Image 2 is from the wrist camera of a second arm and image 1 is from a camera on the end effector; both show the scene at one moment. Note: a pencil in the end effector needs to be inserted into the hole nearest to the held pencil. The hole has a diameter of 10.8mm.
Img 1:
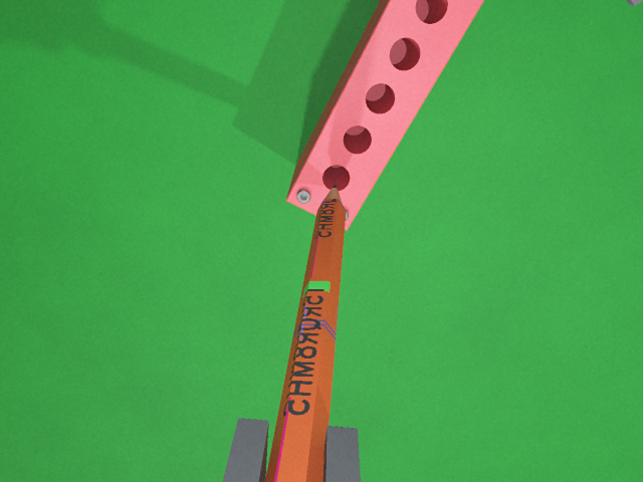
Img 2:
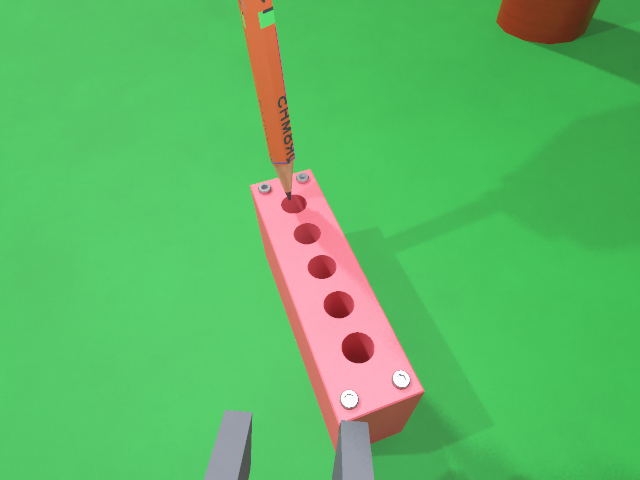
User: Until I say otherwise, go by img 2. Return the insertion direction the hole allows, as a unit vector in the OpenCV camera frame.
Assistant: [0.03, 0.59, 0.81]
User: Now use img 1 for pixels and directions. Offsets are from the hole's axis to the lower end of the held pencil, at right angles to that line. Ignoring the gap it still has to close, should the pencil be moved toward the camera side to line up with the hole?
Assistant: Yes
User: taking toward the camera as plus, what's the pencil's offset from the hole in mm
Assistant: -3.0 mm
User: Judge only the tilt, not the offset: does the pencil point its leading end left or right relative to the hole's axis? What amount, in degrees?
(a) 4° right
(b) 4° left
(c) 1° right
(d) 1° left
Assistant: a
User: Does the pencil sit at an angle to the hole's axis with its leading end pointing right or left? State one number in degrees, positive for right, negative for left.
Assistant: +4
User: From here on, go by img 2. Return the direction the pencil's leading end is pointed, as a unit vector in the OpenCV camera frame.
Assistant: [0.09, 0.69, 0.72]
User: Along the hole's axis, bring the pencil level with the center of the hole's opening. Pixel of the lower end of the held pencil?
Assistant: [289, 200]
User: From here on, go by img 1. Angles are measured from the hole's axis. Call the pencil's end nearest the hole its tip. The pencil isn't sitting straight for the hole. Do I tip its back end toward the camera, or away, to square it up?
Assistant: Toward
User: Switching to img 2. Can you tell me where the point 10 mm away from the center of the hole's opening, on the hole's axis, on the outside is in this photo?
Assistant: [292, 186]
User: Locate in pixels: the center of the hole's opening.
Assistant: [294, 204]
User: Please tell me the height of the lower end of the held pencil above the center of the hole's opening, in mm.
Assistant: 0.2 mm
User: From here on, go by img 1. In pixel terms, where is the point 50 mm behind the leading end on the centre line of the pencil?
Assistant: [325, 257]
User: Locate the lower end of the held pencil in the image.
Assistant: [335, 185]
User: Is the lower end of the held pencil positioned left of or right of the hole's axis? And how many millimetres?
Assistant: Left, 0.5 mm
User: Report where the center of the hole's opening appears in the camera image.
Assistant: [336, 178]
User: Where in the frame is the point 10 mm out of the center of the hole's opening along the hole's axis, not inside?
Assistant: [336, 186]
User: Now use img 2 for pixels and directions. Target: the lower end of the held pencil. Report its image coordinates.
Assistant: [289, 199]
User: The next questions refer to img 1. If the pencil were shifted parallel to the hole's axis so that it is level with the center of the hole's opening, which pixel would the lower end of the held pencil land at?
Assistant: [335, 185]
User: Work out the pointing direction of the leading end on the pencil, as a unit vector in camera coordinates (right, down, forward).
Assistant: [0.08, -0.53, 0.84]
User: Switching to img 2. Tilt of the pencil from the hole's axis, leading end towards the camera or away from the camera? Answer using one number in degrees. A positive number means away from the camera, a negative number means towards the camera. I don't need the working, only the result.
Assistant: -8
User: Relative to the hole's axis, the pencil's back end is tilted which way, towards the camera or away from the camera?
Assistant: Away
